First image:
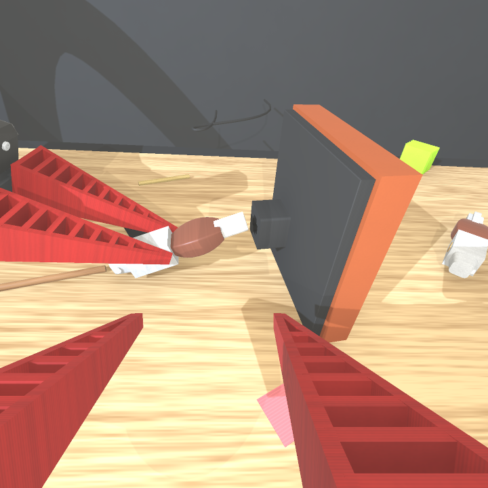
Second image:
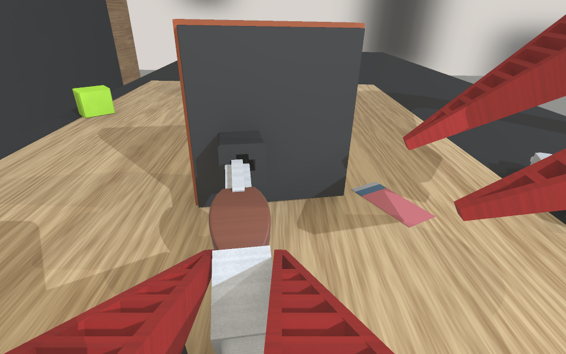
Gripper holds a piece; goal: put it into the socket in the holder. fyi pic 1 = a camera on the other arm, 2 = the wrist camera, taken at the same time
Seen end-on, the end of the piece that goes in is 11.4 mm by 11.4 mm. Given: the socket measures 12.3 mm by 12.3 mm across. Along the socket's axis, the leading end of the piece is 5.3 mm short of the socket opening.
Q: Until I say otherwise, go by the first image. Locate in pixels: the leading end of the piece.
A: (245, 220)

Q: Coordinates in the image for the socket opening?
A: (254, 224)

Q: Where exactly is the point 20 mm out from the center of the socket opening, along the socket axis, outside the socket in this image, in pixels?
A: (223, 227)

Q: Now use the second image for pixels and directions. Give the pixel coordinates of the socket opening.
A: (242, 165)

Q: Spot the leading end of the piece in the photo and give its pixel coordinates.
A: (237, 167)

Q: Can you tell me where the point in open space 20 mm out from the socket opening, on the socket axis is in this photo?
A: (246, 185)

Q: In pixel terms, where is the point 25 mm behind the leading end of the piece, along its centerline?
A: (239, 209)

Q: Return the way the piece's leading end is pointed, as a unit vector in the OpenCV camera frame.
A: [-0.14, -0.72, 0.68]

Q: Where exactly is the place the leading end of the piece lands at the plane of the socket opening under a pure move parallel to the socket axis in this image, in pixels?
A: (236, 163)

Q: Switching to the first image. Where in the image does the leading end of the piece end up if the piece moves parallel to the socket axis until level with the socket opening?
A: (253, 220)

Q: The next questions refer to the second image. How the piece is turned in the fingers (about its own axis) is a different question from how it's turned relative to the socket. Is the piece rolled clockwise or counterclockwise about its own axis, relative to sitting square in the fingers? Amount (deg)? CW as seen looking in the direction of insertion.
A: Clockwise, 3 degrees

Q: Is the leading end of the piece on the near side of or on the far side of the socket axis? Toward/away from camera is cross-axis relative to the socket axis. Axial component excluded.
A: Near side

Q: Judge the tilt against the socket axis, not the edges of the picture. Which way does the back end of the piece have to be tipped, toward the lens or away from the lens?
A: Toward the lens

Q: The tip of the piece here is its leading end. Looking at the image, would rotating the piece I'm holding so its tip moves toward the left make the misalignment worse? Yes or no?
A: No

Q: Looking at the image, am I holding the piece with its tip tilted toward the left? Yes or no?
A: No

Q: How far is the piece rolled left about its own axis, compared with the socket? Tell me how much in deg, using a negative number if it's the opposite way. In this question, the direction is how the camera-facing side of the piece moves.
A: 1

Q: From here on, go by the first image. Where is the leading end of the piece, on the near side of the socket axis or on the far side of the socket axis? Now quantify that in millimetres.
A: Far side, 1.4 mm

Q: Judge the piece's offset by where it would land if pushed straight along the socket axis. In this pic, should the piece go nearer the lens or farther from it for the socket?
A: Nearer
